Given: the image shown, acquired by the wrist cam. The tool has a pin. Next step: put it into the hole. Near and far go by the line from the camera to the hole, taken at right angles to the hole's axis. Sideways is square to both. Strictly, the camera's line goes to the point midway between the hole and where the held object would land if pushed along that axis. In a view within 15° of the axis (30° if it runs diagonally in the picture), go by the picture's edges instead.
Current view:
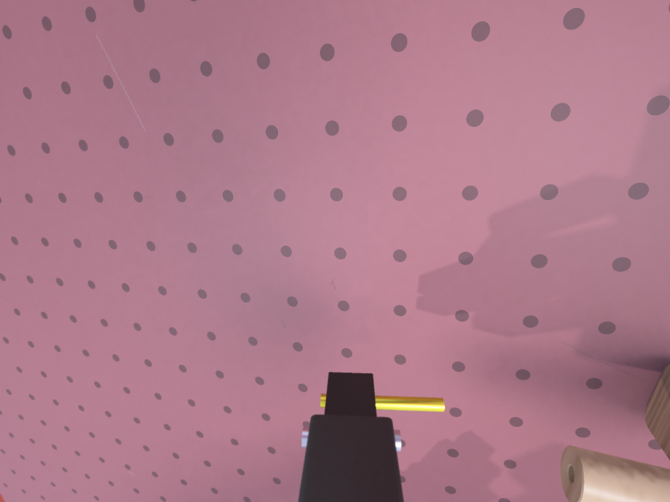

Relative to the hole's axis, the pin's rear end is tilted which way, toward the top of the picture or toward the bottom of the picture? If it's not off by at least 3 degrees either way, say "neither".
down

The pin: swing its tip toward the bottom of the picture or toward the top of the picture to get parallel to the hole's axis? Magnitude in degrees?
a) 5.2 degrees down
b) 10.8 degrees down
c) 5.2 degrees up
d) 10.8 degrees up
b

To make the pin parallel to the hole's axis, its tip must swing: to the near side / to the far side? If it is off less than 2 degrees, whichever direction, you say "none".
near side

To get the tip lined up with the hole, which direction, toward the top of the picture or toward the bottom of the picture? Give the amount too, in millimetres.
11.4 mm down
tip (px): [442, 404]
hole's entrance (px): [570, 474]
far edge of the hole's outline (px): [567, 472]
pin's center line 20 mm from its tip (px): [385, 402]
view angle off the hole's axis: 69.1 degrees
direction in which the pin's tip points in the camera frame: [1.00, 0.02, -0.03]
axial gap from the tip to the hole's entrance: 41.0 mm
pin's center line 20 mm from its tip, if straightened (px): [386, 391]
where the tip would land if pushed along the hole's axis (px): [574, 435]
